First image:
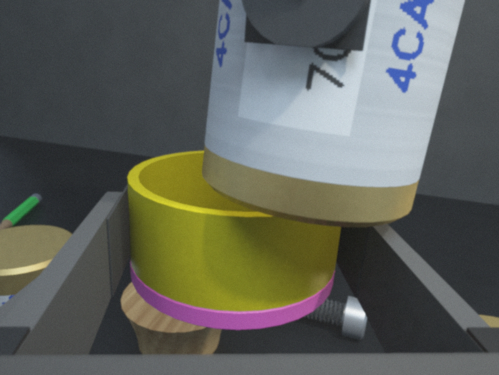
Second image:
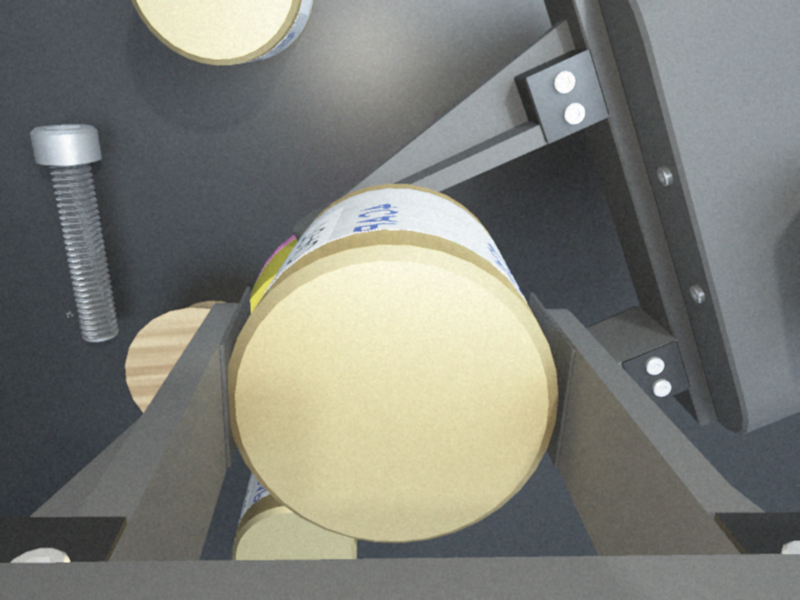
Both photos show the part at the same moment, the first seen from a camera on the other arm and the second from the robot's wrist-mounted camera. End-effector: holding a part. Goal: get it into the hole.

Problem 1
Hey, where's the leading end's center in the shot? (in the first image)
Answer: (302, 190)
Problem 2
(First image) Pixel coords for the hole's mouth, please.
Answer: (238, 175)
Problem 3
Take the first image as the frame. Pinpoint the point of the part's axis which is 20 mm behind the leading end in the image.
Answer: (315, 116)
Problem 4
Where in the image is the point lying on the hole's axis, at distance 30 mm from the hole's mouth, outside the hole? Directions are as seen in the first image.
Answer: (243, 76)
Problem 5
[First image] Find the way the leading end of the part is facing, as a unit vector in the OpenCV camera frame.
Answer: [-0.13, 0.95, 0.27]
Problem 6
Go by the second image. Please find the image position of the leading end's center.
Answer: (396, 289)
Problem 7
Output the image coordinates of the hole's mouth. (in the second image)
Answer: (355, 364)
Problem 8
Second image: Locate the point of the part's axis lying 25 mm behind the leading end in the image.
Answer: (394, 323)
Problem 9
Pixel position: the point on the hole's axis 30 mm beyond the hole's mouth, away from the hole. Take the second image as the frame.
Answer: (354, 425)
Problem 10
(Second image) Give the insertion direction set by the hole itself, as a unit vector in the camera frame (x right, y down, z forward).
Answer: [-0.06, -0.37, 0.93]
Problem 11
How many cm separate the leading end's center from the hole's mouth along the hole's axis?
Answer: 0.23 cm
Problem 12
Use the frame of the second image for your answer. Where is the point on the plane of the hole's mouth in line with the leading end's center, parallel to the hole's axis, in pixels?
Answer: (395, 285)
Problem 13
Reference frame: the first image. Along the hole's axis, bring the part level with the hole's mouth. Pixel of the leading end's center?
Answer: (301, 198)
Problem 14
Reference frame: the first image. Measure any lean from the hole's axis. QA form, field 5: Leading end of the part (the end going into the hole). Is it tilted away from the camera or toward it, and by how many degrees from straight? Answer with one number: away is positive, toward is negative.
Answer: -3°
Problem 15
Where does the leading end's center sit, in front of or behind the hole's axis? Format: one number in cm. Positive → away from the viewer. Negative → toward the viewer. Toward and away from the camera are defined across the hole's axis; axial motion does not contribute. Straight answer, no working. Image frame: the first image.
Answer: -1.67
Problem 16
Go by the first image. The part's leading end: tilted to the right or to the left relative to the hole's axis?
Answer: Left
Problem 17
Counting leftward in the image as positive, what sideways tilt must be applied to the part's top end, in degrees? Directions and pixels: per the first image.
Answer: 4°
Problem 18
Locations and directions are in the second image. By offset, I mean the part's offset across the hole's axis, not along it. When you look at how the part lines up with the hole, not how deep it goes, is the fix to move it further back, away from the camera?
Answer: Yes
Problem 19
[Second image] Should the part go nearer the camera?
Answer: No
